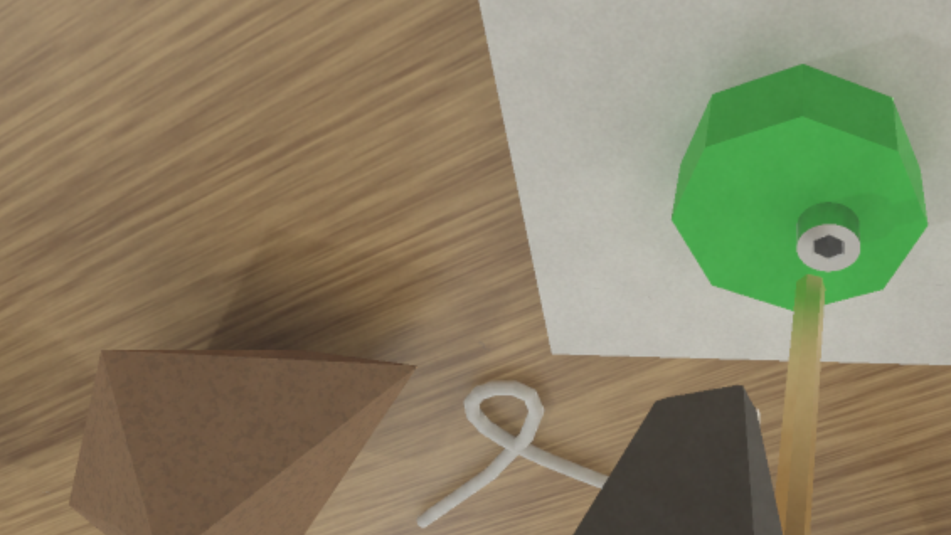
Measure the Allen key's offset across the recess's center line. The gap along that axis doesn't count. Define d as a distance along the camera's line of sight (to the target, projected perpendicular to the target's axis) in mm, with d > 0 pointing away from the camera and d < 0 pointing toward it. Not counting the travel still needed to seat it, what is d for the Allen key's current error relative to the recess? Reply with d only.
1.6
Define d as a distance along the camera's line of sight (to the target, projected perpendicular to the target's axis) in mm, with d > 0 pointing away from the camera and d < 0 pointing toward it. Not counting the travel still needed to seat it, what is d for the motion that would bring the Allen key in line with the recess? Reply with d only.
-1.6
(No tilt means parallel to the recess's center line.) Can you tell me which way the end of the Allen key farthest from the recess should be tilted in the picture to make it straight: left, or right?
Right
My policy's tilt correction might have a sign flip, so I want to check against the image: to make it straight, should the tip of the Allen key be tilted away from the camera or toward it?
The tip should be tilted toward the camera.
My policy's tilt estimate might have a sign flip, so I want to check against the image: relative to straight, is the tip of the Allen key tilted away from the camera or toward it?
The tip is tilted away from the camera.
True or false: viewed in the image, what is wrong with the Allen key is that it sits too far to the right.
False
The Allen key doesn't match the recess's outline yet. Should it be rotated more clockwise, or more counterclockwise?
It should be rotated more clockwise.
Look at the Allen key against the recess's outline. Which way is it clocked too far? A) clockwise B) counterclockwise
B
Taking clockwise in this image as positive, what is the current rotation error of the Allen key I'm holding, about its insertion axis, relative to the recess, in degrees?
-16°
